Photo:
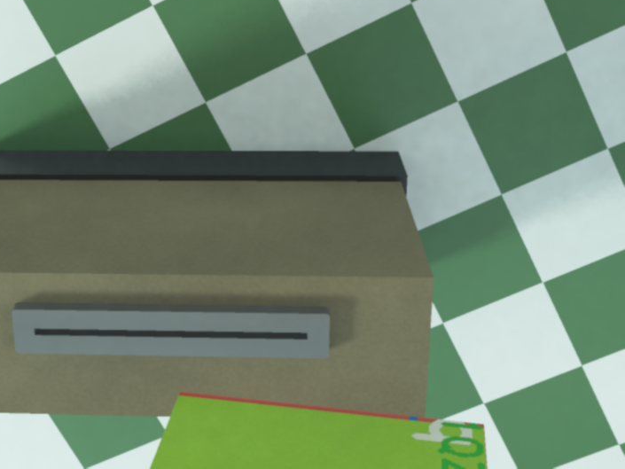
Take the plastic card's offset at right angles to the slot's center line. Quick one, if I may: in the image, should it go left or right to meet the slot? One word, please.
left

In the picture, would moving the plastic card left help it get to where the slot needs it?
Yes

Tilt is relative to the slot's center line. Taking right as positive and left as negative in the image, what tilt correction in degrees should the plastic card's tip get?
-9°

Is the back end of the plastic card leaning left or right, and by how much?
Left, 9°

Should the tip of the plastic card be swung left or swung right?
It should be swung left.

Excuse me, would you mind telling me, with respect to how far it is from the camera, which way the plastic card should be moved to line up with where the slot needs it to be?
Nearer the camera

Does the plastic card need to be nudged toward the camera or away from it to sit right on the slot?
Toward it
